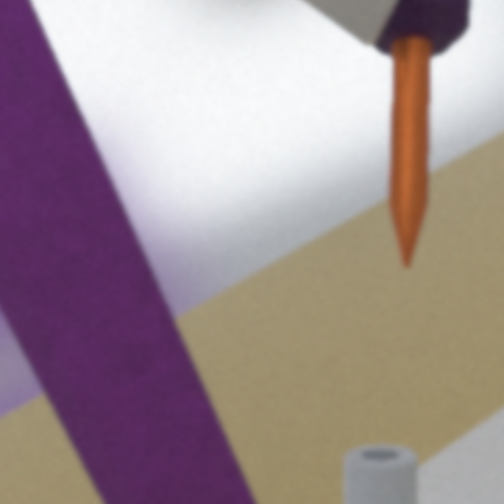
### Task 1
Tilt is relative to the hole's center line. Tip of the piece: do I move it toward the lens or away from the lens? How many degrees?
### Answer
Away from the lens, 19.1°
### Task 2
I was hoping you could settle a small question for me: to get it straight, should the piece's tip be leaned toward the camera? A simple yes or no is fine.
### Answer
No
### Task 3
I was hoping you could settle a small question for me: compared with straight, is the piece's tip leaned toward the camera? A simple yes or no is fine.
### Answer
Yes
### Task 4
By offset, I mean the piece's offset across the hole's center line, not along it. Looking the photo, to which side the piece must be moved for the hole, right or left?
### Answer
Left
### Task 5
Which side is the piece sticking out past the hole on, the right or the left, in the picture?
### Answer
right
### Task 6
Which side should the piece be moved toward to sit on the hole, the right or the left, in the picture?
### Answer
left
